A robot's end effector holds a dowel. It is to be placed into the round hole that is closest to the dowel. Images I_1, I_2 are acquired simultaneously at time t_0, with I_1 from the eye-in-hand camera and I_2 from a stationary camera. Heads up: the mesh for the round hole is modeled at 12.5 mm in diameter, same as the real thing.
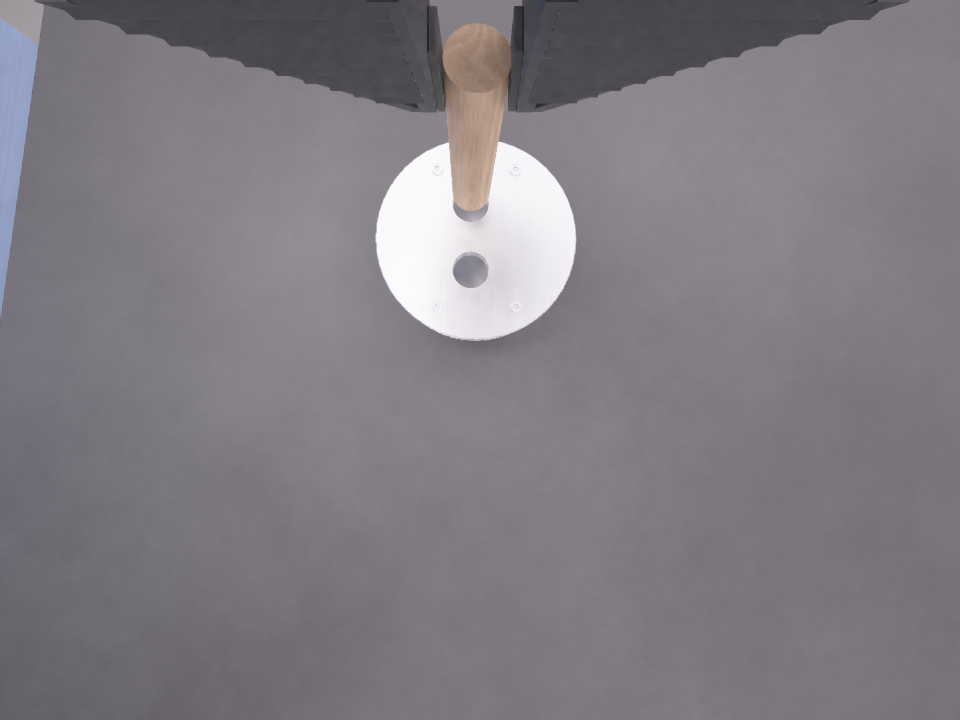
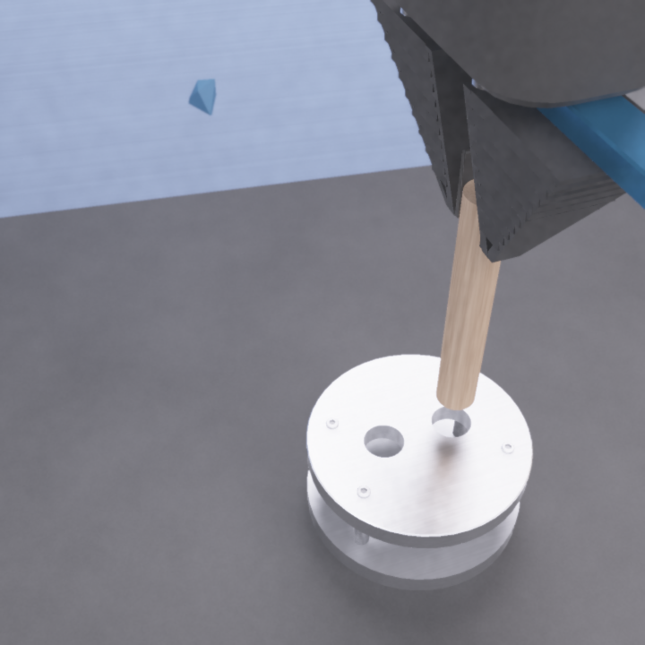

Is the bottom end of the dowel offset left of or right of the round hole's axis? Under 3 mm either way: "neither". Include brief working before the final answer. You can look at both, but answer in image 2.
Tip at [455, 395], round hole at [451, 421]
Gap along the axis ≈ 12.7 mm
Pushed straight in, it lands at [451, 421]
Its miss has a component of 0.3 px left
Scale that way ≈ 3.27 px/mm
Offset = 0.3 / 3.27 = 0.1 mm
Final answer: neither
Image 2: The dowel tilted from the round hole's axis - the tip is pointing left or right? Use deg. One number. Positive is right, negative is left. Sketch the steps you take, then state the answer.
Tip at [455, 395]
50 mm back along its center line: [475, 270]
If it were straight, that would be at [476, 269]
The difference has a component of 0.6 px left
At about 3.93 px/mm, that's 0.6 / 3.93 = 0.2 mm
Its upper end leans asin(0.2 / 50) = 0° that way
Final answer: 0
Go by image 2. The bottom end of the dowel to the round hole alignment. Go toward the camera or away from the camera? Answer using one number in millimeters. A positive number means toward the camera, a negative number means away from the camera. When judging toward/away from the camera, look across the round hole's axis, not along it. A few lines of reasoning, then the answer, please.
Image 2: tip at [455, 395], round hole at [451, 421]
Image 1: tip at [470, 192], round hole at [470, 203]
Let g be the gap along the axis, d the offset away from image 2's camera, and s the offset to the right in image 2
s ≈ -0.1 mm
In image 2 it looks 8.0 mm out along the axis: 0.63 g + 0.77 d = 8.0
In image 1 it looks 0.0 mm across the axis (right is positive): -0.85 d + 0.52 s = 0.0
Solving: g = 12.8 mm, d = -0.1 mm
Final answer: -0.1
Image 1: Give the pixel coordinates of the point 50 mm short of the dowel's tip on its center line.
[474, 122]
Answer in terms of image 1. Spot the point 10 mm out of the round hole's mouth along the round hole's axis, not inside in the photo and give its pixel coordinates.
[470, 194]
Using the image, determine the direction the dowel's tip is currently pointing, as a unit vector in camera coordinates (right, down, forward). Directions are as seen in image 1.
[-0.04, -0.01, 1.00]
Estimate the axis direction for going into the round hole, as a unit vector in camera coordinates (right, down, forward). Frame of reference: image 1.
[-0.03, 0.00, 1.00]
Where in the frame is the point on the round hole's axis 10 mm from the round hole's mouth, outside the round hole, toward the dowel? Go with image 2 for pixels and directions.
[454, 400]
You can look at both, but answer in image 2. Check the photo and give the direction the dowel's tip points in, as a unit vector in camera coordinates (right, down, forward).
[0.01, 0.70, 0.72]
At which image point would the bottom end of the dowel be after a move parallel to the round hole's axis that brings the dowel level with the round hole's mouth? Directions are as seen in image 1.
[470, 203]
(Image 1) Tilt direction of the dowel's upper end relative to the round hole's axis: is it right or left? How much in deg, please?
0°
